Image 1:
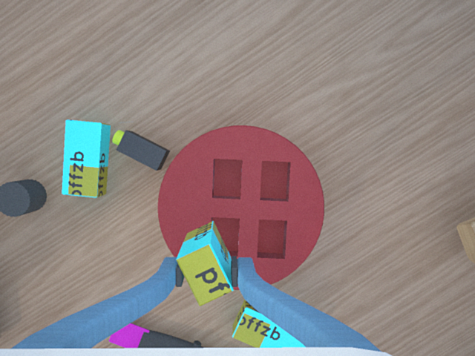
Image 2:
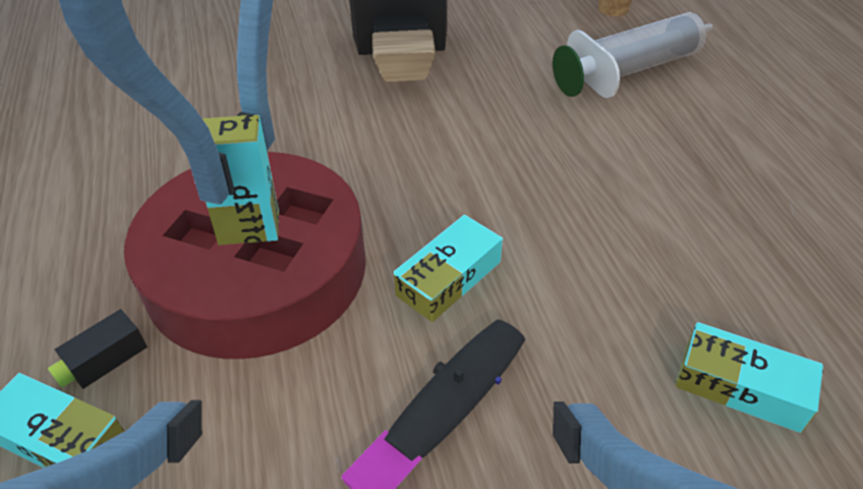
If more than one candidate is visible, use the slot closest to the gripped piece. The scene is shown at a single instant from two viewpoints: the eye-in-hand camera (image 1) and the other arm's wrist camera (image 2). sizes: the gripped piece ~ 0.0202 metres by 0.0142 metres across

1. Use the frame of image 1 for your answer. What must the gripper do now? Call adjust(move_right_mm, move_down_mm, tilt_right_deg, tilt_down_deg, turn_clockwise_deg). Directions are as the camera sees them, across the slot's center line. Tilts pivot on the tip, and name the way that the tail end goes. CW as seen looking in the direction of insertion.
adjust(6.9, 0.6, -3, 0, 28)
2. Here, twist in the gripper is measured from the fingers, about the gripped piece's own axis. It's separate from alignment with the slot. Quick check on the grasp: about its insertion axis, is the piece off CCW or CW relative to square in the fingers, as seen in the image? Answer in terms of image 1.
CCW
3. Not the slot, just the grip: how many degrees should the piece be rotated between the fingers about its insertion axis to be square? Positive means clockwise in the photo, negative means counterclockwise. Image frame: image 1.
26°
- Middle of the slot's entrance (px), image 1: (224, 237)
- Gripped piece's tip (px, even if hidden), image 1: (209, 244)
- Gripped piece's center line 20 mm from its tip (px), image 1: (207, 257)
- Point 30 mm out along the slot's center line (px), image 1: (221, 253)
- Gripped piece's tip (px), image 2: (249, 229)
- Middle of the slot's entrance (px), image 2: (269, 250)
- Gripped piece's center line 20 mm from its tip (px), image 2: (239, 186)
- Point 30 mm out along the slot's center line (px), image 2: (253, 191)
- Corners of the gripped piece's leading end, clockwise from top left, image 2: (224, 219), (277, 215), (276, 240), (220, 244)
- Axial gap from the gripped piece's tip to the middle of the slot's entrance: 17.5 mm
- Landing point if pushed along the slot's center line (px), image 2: (259, 262)
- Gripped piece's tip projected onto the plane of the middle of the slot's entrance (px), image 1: (211, 236)
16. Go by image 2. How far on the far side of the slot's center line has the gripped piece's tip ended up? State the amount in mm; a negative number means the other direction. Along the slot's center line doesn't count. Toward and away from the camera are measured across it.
-5.1
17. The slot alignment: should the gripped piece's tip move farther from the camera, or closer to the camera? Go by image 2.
Farther
